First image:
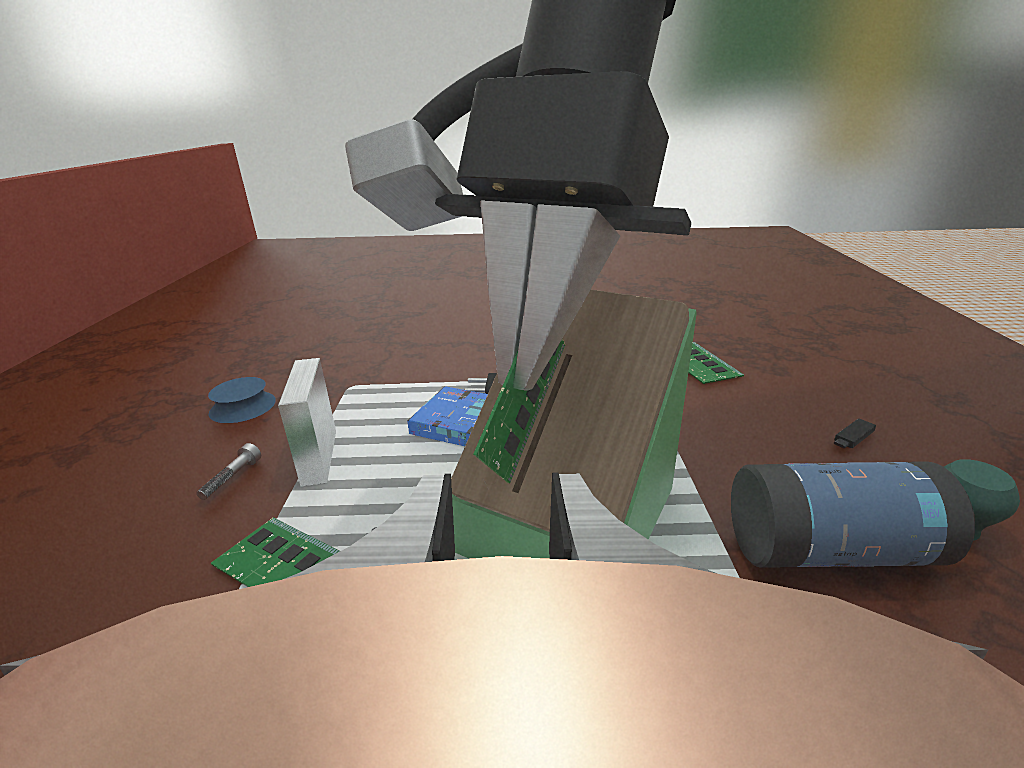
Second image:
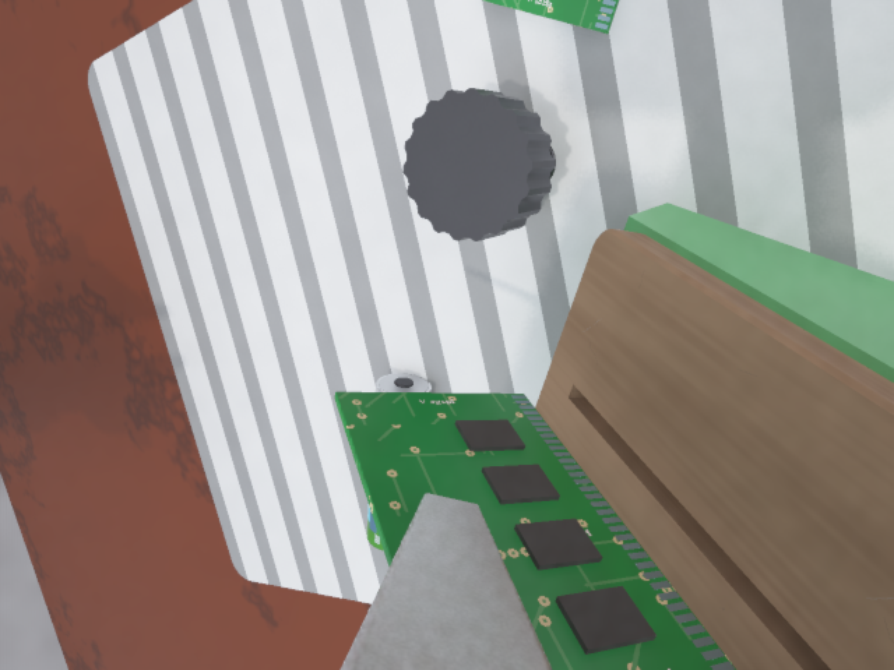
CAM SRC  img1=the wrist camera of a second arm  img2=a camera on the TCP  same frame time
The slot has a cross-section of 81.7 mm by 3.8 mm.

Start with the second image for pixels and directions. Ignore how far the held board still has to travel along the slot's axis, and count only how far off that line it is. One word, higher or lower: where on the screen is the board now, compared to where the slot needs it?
lower

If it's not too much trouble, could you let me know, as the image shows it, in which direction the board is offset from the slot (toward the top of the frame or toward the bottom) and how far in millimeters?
Toward the bottom of the frame, 0.7 mm
